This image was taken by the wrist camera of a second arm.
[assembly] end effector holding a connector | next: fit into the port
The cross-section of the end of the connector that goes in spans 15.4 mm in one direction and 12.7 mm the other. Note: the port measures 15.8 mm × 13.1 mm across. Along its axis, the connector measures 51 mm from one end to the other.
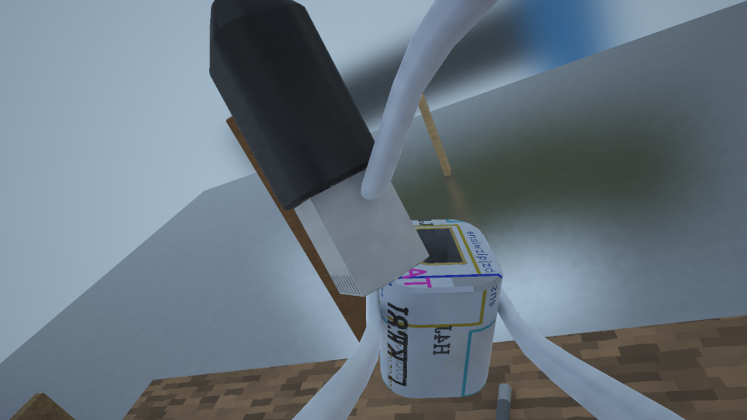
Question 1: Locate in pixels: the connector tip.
(380, 276)

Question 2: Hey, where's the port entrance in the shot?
(428, 245)

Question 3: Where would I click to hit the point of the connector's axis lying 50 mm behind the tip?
(240, 15)

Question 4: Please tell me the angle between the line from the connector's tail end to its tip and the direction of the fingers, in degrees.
54 deg

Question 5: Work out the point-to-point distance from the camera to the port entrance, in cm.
9.8 cm

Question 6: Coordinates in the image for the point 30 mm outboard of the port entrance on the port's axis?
(434, 123)

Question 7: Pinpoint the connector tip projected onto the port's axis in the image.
(430, 209)

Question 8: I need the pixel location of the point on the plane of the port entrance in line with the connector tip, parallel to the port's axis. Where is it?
(380, 319)

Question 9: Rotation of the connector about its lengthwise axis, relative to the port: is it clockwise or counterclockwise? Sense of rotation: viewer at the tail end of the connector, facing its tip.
Counterclockwise

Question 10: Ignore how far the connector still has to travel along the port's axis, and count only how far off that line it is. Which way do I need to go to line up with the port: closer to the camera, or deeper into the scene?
Deeper into the scene.

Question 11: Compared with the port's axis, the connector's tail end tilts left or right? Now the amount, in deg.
Left, 29 deg

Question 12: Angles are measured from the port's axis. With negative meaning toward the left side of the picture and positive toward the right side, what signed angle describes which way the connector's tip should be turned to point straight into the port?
-29°

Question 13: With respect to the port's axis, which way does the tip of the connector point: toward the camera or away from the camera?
Toward

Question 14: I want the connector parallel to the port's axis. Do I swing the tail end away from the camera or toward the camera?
Toward

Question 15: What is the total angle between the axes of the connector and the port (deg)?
34 deg
